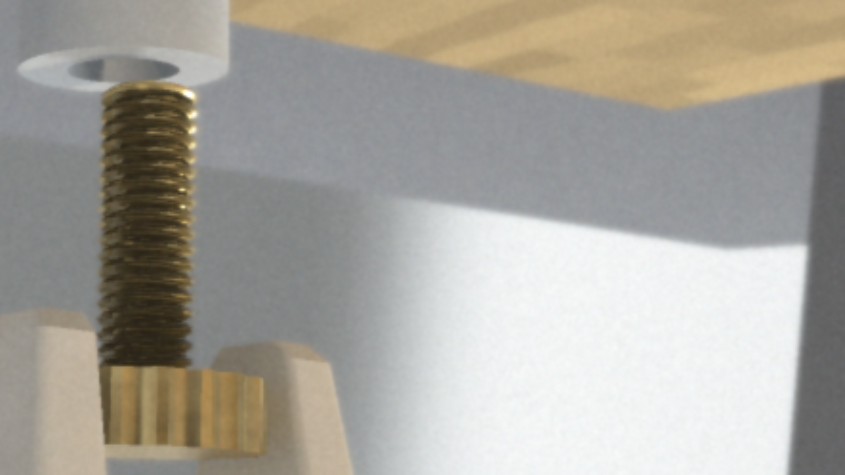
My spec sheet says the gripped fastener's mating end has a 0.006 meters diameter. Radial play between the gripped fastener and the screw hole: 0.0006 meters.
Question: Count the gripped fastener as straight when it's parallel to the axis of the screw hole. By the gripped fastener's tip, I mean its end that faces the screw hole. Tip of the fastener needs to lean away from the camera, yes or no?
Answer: No

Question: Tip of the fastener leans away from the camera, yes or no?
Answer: Yes

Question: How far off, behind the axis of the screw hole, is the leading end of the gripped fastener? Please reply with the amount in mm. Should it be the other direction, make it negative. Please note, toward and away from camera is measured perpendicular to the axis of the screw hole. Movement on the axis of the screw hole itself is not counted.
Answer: -4

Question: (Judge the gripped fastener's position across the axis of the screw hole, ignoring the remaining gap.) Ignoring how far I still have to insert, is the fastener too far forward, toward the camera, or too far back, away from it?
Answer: It's too far forward.

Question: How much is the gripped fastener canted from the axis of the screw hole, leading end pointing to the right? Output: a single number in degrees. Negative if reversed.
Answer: 1.0

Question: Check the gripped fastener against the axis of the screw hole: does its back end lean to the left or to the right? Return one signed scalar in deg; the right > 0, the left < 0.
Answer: -1.0
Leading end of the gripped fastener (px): [149, 95]
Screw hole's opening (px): [123, 71]
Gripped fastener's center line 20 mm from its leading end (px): [143, 423]
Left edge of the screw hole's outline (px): [66, 71]
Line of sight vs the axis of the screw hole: 77.7 degrees
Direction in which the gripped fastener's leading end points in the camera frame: [0.02, -0.99, 0.14]
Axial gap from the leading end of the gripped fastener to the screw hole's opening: 2 mm
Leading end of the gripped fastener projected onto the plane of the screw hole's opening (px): [149, 58]
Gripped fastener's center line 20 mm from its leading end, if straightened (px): [148, 424]
